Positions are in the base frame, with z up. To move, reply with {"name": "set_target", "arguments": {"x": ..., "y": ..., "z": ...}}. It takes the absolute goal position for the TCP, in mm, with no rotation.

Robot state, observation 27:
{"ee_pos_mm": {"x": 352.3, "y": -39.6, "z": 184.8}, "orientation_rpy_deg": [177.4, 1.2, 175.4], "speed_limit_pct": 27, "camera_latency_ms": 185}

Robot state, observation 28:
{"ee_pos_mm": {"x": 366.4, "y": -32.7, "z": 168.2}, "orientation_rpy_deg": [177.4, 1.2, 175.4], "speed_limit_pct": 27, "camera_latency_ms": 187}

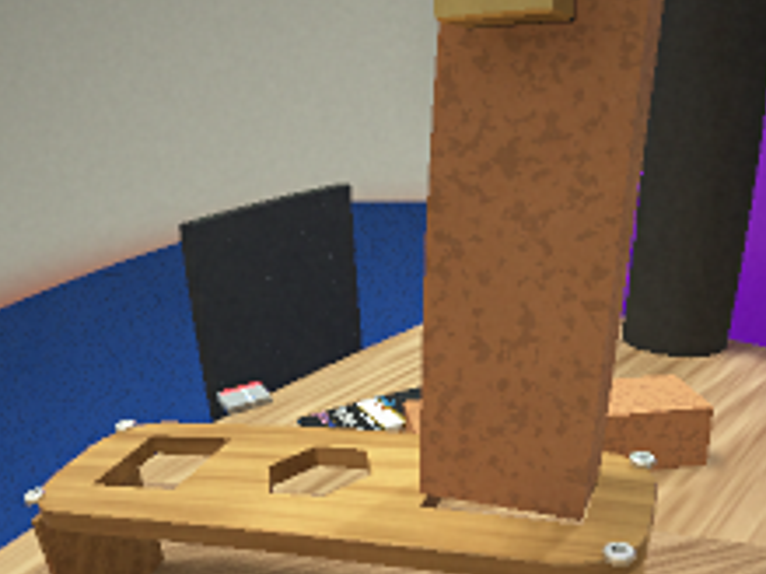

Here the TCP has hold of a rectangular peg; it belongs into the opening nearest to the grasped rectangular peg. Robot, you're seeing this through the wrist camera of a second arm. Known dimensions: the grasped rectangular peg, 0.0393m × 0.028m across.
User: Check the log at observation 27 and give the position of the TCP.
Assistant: {"x": 352.3, "y": -39.6, "z": 184.8}

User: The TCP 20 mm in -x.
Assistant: {"name": "set_target", "arguments": {"x": 346.4, "y": -32.7, "z": 168.2}}
